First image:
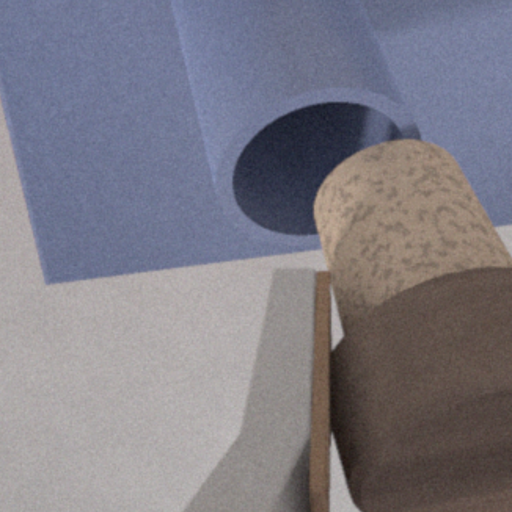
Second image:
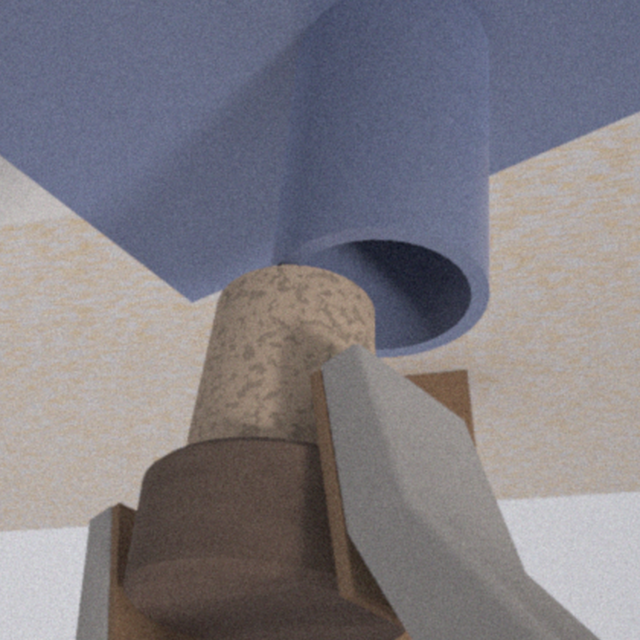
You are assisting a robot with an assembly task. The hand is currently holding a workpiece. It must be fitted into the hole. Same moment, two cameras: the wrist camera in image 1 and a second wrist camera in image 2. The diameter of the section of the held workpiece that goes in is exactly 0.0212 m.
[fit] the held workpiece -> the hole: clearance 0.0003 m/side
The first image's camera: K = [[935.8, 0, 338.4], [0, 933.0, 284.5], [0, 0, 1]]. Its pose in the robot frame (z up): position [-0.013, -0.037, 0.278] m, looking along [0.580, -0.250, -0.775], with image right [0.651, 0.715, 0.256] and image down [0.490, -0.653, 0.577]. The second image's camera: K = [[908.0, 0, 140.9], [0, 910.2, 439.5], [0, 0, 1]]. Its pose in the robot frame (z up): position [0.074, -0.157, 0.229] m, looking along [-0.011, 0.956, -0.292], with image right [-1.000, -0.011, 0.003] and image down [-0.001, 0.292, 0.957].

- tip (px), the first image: (388, 198)
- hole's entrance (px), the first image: (321, 173)
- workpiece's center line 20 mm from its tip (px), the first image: (437, 320)
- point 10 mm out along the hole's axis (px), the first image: (341, 231)
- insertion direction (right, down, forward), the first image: [-0.24, -0.75, 0.61]
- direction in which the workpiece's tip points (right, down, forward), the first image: [-0.24, -0.75, 0.62]
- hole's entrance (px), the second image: (375, 299)
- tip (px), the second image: (294, 314)
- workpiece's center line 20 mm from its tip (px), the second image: (278, 459)
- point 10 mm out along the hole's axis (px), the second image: (370, 369)
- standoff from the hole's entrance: 2 mm
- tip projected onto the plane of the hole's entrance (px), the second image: (295, 304)
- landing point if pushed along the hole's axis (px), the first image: (385, 189)
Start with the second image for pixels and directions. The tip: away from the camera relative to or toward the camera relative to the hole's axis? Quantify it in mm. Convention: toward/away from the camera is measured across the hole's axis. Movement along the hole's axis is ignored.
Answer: 2 mm away
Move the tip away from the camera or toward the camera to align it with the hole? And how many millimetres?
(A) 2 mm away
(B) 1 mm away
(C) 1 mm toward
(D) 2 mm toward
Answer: D
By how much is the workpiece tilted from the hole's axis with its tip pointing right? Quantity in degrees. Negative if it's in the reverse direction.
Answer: 0
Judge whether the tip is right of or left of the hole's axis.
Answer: left
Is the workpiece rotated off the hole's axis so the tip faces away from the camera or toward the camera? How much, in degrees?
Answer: 0°
